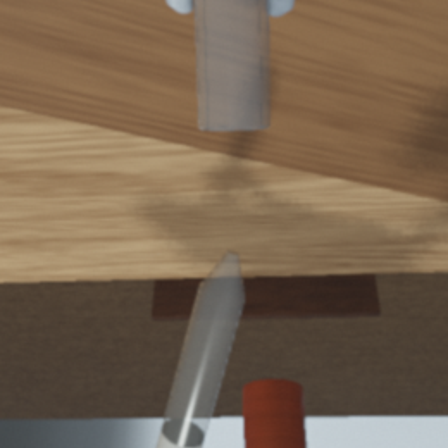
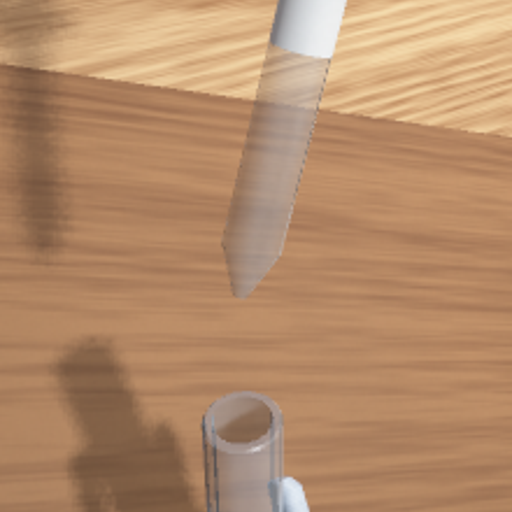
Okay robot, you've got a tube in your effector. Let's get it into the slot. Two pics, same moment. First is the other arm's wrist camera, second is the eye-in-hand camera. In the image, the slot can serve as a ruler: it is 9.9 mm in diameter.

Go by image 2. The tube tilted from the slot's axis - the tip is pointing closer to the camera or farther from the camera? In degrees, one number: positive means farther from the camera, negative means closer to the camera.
-9
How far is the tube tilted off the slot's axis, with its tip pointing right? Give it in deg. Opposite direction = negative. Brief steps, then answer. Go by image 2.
Tip at (239, 294)
30 mm back along its center line: (285, 108)
If it were straight, that would be at (234, 115)
The difference has a component of 52.6 px right
At about 7.24 px/mm, that's 52.6 / 7.24 = 7.3 mm
Its rear end leans asin(7.3 / 30) = 14° that way, so its tip points left
=> -14
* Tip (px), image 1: (233, 252)
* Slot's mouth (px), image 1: (234, 128)
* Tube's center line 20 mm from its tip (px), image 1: (206, 347)
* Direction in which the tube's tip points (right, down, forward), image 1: [0.26, -0.95, -0.17]
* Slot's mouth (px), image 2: (242, 419)
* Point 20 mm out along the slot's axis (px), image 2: (239, 321)
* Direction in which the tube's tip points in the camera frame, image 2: [-0.25, 0.94, 0.24]
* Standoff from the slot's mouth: 23.7 mm
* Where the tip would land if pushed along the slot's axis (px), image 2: (243, 411)
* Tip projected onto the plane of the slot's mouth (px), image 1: (230, 128)
